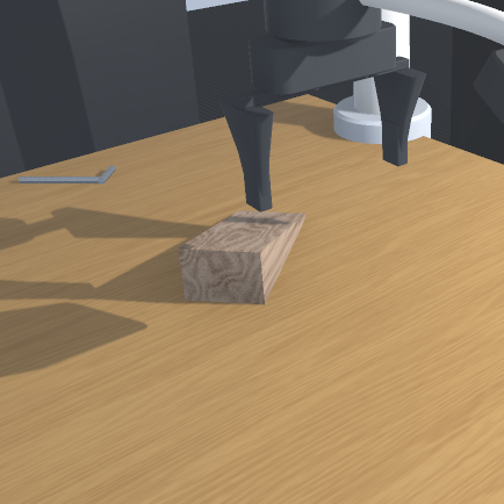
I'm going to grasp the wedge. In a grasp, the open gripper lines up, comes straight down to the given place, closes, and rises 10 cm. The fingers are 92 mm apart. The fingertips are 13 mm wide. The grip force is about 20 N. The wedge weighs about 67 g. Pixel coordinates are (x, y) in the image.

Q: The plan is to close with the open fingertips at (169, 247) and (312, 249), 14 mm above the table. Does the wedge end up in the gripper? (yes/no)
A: yes
